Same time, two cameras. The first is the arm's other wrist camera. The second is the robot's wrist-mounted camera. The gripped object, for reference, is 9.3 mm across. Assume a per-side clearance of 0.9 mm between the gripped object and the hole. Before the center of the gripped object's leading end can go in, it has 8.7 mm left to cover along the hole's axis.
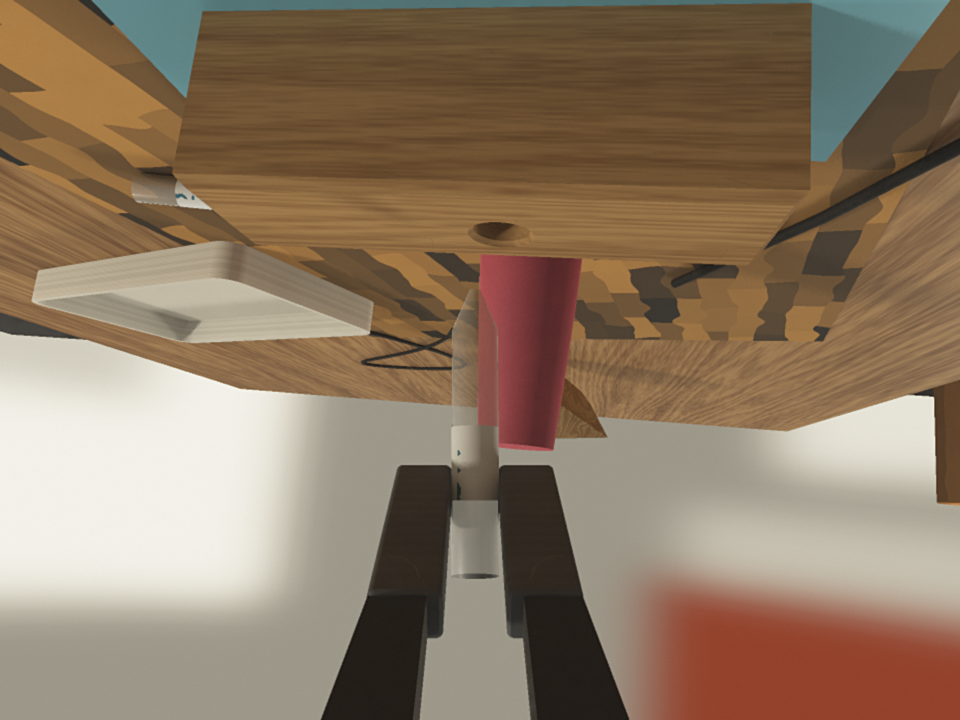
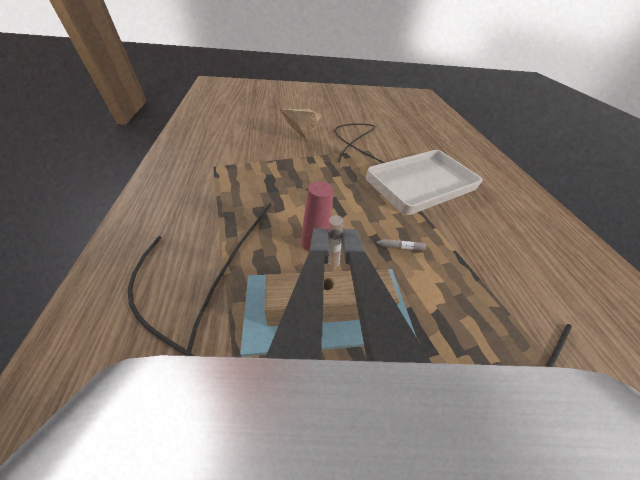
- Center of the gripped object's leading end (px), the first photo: (475, 290)
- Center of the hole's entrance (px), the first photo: (501, 235)
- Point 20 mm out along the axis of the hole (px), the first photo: (491, 335)
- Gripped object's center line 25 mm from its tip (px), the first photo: (475, 410)
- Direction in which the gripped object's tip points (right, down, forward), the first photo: [0.00, -0.98, 0.19]
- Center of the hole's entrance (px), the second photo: (327, 283)
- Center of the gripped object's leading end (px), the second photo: (333, 268)
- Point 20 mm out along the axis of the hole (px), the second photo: (329, 270)
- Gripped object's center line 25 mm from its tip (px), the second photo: (334, 250)
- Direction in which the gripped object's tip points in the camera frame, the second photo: [0.01, 0.64, 0.77]
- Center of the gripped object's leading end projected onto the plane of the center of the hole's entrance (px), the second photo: (332, 273)
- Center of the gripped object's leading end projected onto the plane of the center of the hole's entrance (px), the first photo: (478, 251)
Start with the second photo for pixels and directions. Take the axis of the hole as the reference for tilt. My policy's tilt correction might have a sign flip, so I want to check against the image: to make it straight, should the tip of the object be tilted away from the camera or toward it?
The tip should be tilted toward the camera.
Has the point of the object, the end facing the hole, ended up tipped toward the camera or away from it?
Away from it
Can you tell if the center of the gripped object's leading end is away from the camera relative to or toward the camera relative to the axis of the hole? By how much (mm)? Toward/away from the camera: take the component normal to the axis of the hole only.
Away, 10.6 mm
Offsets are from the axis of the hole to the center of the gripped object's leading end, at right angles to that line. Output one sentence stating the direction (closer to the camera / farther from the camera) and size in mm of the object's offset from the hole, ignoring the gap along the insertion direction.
The object is 10.6 mm farther from the camera.
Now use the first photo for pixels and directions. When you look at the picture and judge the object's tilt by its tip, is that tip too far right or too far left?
The tip is too far left.
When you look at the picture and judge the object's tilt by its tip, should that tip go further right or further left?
The tip should go further right.
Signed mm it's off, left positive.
4.1 mm
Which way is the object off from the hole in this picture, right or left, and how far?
Left, 4.1 mm
